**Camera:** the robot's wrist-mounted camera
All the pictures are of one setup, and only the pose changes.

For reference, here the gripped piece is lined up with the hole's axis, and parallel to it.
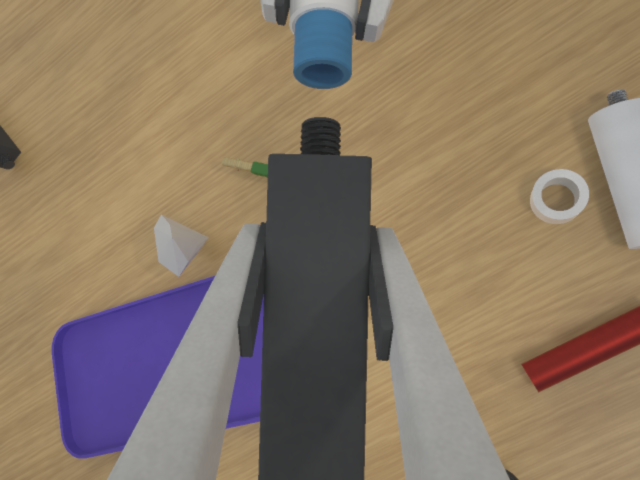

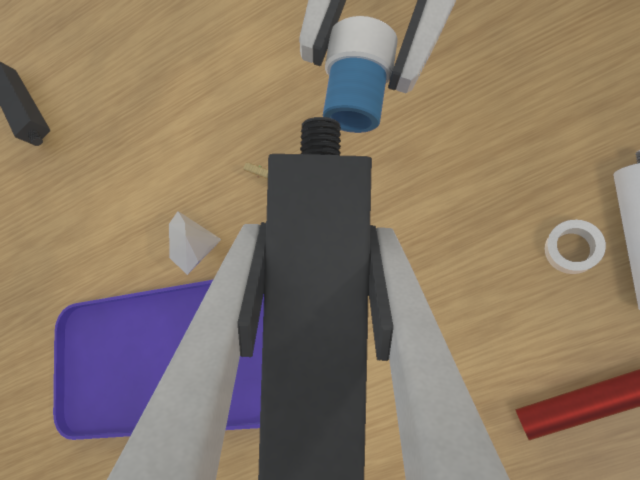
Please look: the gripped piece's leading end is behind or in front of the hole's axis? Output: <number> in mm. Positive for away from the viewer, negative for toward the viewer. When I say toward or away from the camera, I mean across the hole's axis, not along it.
-3
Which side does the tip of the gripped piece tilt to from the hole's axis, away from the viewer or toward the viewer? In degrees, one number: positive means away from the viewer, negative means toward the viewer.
0
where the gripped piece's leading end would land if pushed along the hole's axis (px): (323, 110)
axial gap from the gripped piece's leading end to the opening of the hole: 4 mm

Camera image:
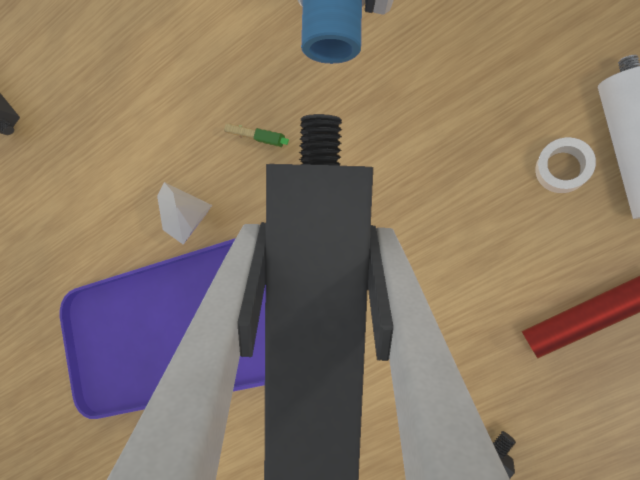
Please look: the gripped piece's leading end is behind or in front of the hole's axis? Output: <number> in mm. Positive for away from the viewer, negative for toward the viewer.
-4
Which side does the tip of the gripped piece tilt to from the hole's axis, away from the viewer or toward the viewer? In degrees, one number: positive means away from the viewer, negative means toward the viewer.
-9
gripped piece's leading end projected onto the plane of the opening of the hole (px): (323, 41)
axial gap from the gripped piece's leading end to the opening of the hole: 19 mm
